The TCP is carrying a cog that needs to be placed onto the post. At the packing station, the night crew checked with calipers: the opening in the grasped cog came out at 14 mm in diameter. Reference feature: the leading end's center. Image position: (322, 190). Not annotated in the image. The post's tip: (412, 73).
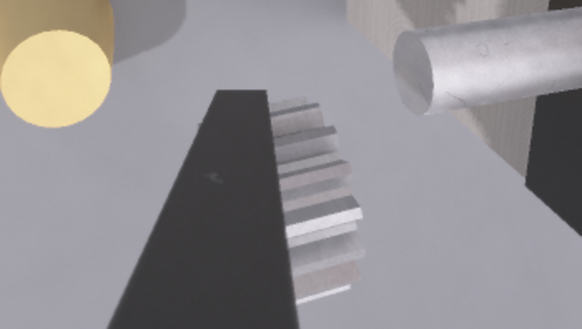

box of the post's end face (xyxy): [392, 30, 433, 115]
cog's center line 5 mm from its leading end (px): (295, 197)
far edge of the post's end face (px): (394, 78)
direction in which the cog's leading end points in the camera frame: [0.94, -0.16, 0.30]
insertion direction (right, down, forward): [0.95, -0.11, 0.30]
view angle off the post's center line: 64°
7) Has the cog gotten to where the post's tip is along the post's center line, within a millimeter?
no
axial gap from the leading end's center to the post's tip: 12.7 mm
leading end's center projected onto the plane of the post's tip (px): (391, 177)
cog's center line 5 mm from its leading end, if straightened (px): (294, 196)
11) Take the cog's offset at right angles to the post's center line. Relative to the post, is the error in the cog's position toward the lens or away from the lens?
Away from the lens
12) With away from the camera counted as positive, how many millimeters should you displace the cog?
-15.8 mm
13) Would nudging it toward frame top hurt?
No
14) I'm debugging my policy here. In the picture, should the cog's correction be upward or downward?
Upward
